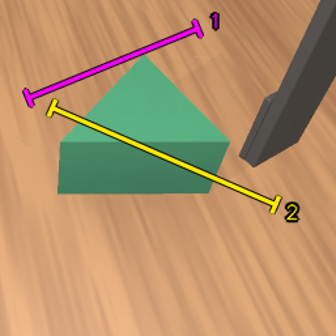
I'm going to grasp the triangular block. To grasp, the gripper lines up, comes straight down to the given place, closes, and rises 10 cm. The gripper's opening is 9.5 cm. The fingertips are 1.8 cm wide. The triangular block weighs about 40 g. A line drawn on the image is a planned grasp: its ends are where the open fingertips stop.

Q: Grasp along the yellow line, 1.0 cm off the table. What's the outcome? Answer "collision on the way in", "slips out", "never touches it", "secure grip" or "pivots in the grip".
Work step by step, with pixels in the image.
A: Open fingertips: [52, 107] and [275, 204]
Way in: clear.
The fingers overlap it by 2.0 cm from their tips.
Width at the pads: 4.8 cm
Once gripped, the pads press on it head-on.
Weight: about 40 g
Center of mass: [138, 137], 0.8 cm horizontally from the middle of where it's gripped
The pads can hold that.
Answer: secure grip
